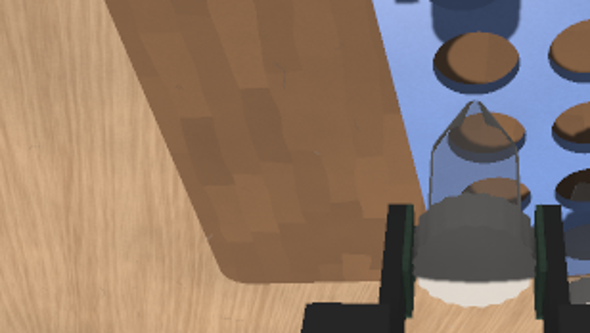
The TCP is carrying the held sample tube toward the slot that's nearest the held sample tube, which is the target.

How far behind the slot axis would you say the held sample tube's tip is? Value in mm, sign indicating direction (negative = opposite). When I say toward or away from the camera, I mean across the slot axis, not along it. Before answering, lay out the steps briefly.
Tip at (474, 108), slot at (476, 64)
Gap along the axis ≈ 10.7 mm
Pushed straight in, it lands at (472, 72)
Its miss has a component of 7.5 px away from the viewer
Scale that way ≈ 3.26 px/mm
Offset = 7.5 / 3.26 = 2.3 mm
Answer: +2.3

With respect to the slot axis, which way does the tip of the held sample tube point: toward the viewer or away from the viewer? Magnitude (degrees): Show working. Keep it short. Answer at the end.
If it were straight, the held sample tube would be seen about 48° from end-on
It's seen about 38° from end-on
Its tail end leans 48 - 38 = 10° toward the viewer, so its tip points away from the viewer
Answer: Away, 10 degrees

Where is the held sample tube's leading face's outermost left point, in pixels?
(464, 109)

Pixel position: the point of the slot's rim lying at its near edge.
(474, 32)

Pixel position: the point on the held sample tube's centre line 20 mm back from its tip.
(474, 172)

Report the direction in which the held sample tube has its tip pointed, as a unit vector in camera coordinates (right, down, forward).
[0.03, -0.72, 0.70]
